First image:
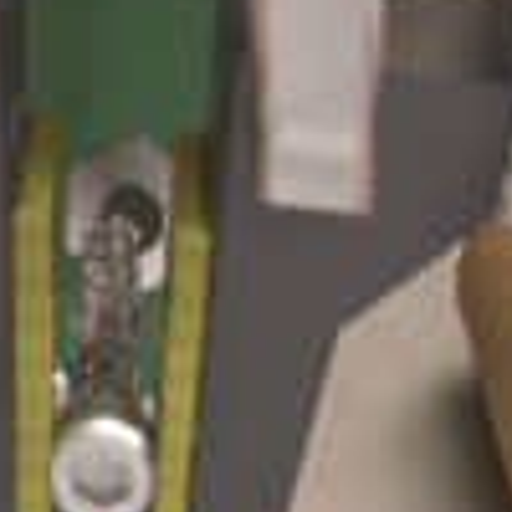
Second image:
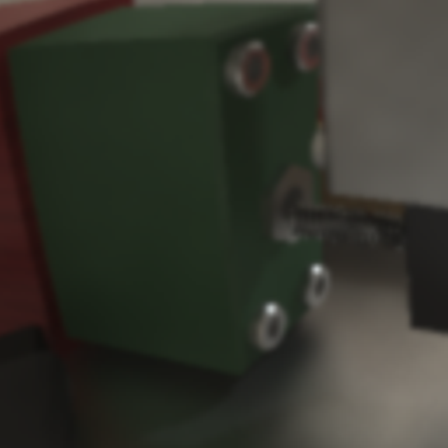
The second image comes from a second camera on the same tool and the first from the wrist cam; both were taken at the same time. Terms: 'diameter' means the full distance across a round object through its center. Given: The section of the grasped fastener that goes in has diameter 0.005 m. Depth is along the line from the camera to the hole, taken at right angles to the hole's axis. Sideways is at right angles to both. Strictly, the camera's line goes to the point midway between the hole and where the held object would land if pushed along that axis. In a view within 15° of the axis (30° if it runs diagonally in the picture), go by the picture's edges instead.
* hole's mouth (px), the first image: [132, 220]
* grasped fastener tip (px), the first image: [111, 244]
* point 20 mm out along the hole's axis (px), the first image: [104, 331]
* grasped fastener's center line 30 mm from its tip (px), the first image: [103, 433]
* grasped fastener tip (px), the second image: [296, 219]
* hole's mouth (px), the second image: [293, 203]
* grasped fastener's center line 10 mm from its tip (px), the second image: [362, 227]
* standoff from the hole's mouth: 1.4 mm
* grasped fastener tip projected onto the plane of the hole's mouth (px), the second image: [288, 218]
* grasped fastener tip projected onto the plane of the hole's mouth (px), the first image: [113, 237]
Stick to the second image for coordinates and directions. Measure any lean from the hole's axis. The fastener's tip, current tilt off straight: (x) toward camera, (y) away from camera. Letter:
x
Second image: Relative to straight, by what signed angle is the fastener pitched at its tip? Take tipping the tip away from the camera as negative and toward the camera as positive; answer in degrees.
+4.8°
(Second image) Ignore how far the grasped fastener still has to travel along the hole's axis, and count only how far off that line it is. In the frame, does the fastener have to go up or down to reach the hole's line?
It has to go up in the frame.
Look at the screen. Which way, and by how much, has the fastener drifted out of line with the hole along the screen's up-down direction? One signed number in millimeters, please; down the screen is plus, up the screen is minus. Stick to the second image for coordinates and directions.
+2.1 mm
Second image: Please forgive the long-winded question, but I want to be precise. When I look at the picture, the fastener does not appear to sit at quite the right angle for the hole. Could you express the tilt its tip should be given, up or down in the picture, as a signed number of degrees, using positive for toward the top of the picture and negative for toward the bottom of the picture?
+2.4°
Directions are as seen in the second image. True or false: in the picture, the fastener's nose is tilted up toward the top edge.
False
